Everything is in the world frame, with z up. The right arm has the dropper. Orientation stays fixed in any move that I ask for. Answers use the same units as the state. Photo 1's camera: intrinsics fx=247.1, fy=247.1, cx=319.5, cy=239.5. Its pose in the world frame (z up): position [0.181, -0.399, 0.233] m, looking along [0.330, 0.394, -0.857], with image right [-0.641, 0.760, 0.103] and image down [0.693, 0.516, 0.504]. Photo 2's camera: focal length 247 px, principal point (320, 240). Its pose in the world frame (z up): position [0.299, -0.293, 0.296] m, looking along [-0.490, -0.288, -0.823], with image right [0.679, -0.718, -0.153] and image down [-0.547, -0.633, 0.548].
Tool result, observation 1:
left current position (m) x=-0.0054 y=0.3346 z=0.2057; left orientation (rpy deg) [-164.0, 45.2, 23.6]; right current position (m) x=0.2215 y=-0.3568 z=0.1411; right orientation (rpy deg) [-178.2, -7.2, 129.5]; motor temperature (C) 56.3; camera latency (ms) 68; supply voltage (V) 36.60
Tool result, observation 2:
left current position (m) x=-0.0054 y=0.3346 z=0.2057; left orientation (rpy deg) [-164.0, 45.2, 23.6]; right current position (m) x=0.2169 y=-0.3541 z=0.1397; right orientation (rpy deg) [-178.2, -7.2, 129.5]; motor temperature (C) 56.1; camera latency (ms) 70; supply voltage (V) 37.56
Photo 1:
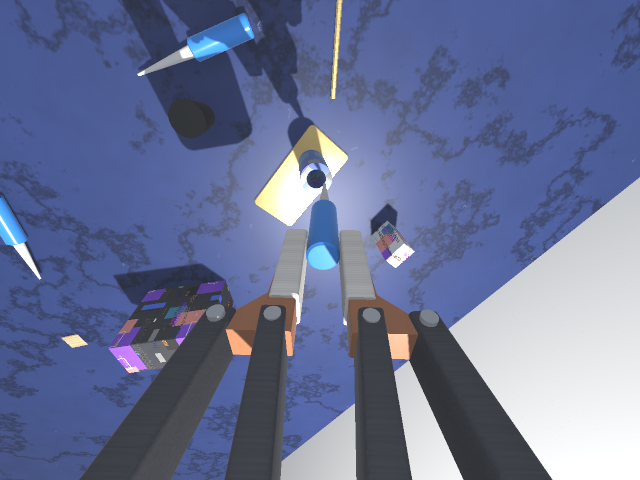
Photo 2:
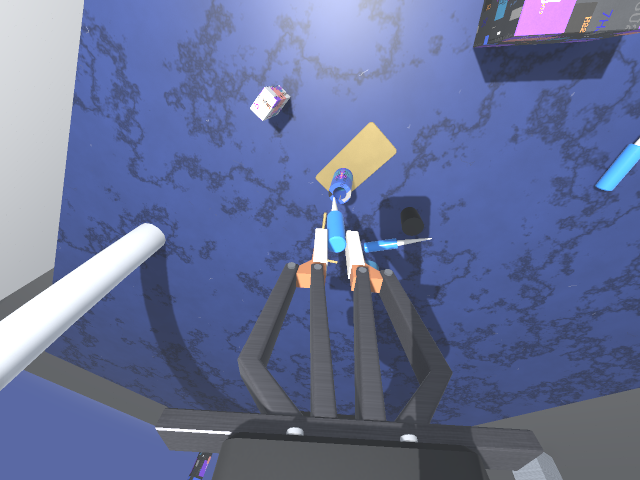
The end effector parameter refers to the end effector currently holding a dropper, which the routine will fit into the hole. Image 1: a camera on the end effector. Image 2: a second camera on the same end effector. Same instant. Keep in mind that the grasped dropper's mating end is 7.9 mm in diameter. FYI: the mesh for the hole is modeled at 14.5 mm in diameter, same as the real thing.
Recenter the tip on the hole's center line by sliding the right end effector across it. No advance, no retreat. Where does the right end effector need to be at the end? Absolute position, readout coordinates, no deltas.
x=0.2200 y=-0.3577 z=0.1397
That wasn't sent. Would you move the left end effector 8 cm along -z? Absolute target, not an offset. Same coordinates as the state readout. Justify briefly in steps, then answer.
Now at x=-0.0054 y=0.3346 z=0.2057
Move by x=0.0000 y=0.0000 z=-0.0800
x: -0.0054 + 0.0000 = -0.0054
y: 0.3346 + 0.0000 = 0.3346
z: 0.2057 - 0.0800 = 0.1257
Answer: x=-0.0054 y=0.3346 z=0.1257
